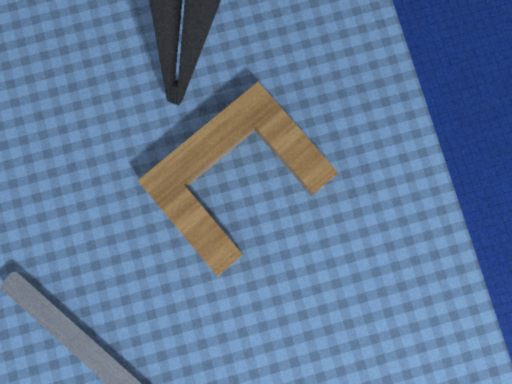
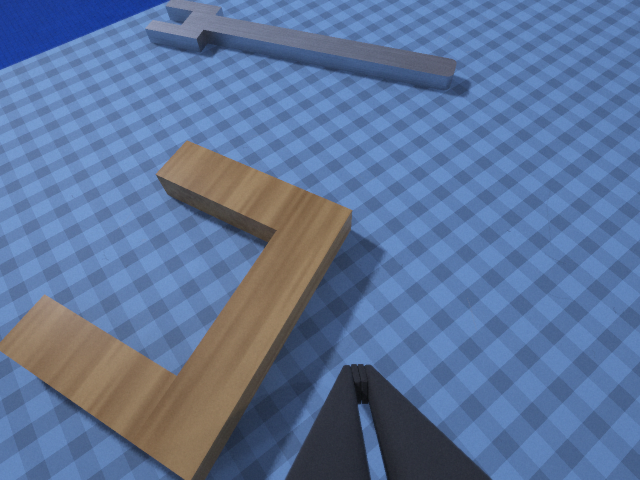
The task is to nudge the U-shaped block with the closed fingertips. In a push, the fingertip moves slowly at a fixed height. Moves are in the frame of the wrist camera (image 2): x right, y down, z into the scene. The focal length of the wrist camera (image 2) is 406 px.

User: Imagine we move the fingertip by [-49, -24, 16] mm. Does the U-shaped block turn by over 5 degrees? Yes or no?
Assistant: No
